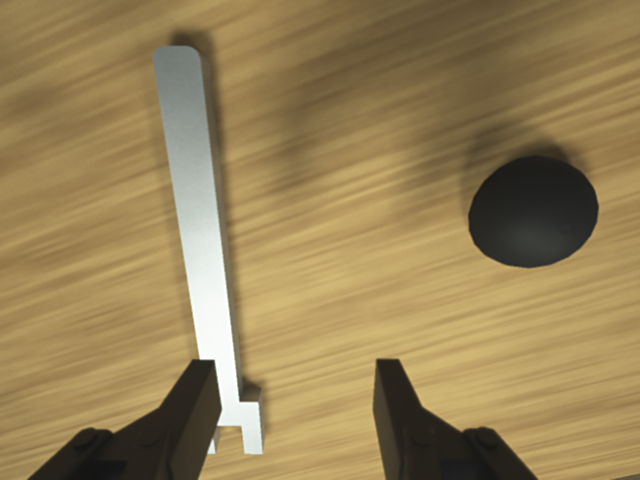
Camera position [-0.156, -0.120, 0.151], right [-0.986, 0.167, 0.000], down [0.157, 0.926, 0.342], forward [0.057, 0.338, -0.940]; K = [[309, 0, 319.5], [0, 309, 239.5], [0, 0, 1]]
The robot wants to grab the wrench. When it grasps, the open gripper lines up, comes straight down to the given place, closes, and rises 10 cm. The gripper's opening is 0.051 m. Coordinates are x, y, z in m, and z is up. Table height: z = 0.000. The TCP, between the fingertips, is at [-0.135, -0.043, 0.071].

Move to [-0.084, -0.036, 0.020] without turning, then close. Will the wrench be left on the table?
Yes.

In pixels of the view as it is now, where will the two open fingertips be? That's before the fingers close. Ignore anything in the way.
[154, 329] and [256, 328]

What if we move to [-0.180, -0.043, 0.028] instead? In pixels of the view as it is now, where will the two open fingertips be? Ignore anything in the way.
[344, 297] and [457, 297]

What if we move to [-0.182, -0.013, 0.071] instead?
[370, 432] and [514, 432]
